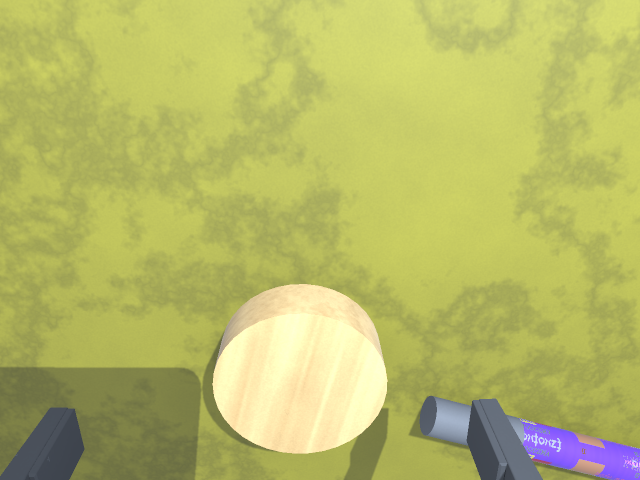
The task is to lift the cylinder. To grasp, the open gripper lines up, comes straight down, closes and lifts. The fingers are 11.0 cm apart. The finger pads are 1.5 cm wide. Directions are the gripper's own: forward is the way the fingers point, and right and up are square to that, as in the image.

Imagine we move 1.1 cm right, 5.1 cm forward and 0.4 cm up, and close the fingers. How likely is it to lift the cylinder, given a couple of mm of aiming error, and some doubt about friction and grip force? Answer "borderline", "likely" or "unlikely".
borderline
